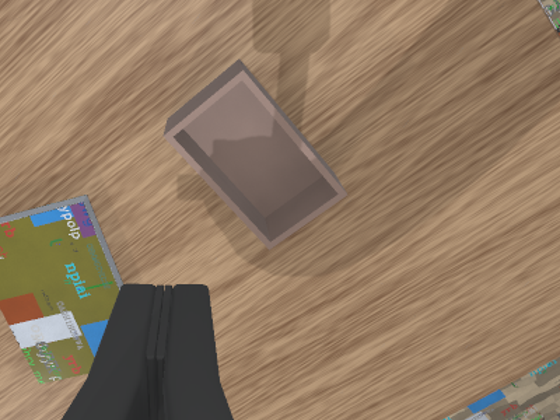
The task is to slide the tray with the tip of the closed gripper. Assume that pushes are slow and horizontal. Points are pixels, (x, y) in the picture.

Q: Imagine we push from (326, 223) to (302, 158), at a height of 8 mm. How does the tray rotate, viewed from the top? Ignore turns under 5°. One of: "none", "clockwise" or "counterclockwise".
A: counterclockwise

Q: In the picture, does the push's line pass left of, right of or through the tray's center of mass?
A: Right of it

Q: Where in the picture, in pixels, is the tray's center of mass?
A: (253, 153)

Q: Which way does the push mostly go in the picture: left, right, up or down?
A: up
